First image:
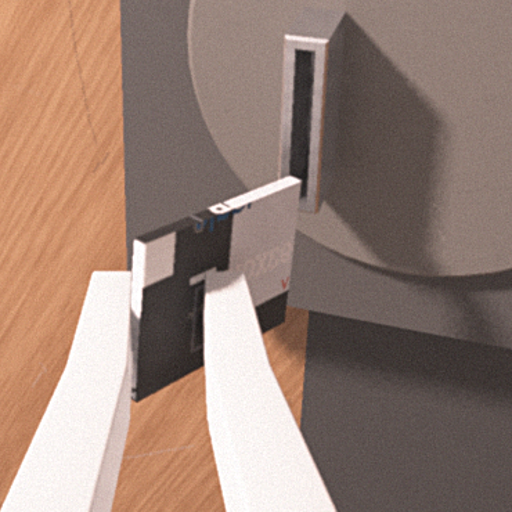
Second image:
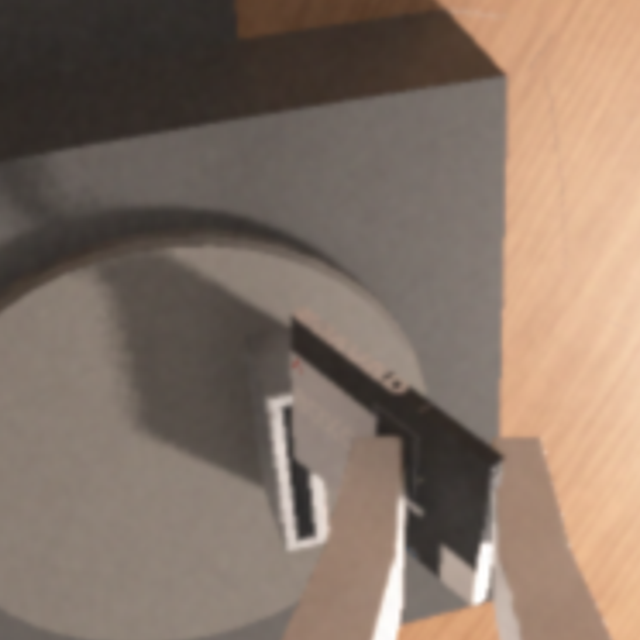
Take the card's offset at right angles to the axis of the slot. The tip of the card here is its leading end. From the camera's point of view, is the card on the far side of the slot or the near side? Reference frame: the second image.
The near side
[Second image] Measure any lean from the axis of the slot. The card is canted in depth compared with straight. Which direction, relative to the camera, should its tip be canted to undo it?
Away from the camera
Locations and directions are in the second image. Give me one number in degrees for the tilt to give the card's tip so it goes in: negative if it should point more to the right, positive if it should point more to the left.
-24°
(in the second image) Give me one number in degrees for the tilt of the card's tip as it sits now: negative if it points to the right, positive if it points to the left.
+24°
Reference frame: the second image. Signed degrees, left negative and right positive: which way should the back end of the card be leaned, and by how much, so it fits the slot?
-24°
